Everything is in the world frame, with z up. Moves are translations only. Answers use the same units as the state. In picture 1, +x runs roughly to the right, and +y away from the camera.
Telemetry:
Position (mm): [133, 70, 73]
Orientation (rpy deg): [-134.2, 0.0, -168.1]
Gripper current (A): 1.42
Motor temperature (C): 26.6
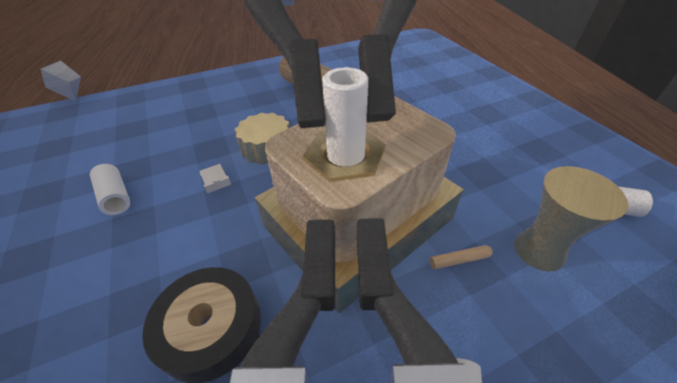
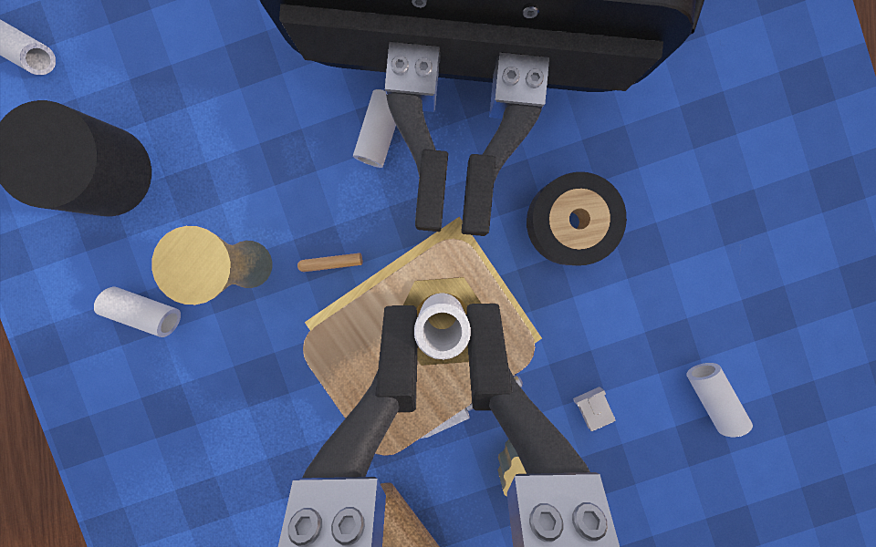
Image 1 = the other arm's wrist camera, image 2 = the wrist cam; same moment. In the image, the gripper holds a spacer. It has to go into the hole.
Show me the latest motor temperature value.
26.6 C
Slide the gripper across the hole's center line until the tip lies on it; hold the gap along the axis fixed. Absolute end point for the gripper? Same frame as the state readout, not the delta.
[132, 72, 73]
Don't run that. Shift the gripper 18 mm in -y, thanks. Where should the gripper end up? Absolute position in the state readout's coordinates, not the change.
[133, 52, 73]
